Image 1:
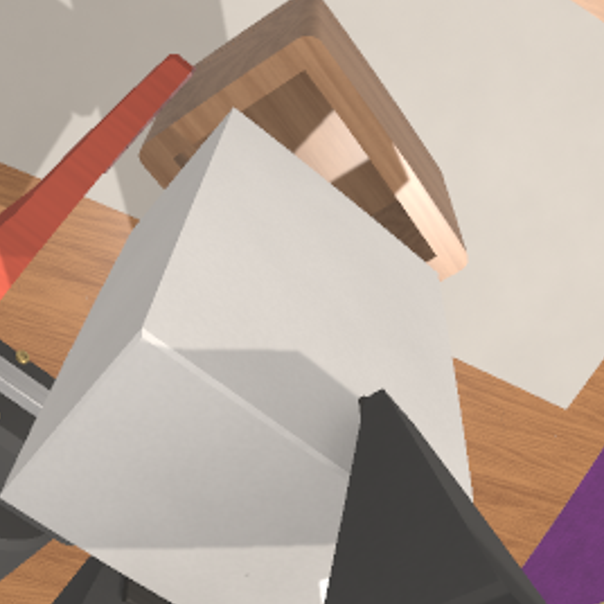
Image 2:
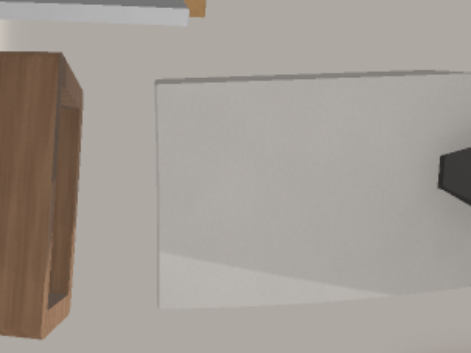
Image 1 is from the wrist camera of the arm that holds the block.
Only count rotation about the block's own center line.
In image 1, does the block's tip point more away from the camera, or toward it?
Away

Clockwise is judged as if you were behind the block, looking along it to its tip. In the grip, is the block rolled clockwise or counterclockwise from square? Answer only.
Counterclockwise

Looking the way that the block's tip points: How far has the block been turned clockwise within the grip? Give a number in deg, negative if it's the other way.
-15

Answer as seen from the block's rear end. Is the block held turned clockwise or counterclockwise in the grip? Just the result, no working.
Counterclockwise

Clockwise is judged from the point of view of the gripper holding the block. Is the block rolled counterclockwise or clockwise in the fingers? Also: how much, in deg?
Counterclockwise, 15°
